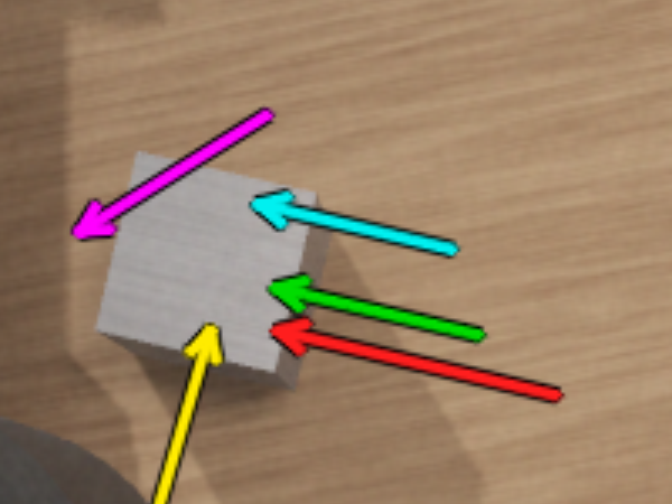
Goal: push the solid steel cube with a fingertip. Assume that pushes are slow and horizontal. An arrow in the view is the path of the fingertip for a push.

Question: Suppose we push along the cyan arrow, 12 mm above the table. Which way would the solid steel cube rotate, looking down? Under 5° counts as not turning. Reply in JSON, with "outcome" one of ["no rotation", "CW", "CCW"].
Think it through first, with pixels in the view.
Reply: The push goes from (451, 249) to (258, 204).
In the view, it goes mostly left.
The center of mass is at (220, 277). Projected to the push's height, it's at (223, 280).
The push's line passes above the center of mass.
Pushing left, above the center of mass, turns it counterclockwise.
Answer: {"outcome": "CCW"}
